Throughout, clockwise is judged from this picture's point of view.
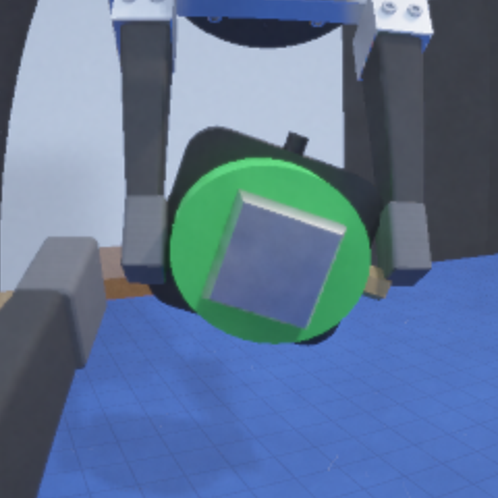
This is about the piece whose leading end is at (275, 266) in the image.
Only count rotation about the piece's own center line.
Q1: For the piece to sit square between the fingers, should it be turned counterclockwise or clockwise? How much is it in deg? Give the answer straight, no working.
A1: counterclockwise, 18°
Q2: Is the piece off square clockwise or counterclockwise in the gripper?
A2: clockwise
